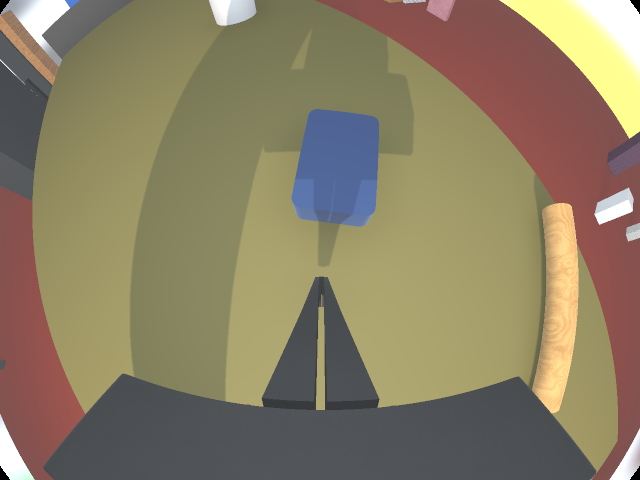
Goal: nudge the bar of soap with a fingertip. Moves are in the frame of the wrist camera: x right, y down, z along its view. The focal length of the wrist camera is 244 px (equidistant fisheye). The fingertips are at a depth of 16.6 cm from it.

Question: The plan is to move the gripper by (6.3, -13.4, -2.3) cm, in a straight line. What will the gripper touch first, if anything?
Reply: Nothing

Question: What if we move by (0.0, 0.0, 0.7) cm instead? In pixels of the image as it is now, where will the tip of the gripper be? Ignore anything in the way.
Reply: (321, 280)

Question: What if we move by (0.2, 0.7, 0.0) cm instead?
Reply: (323, 291)

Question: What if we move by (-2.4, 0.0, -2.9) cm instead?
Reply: (279, 290)

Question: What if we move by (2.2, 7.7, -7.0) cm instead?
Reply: (363, 441)
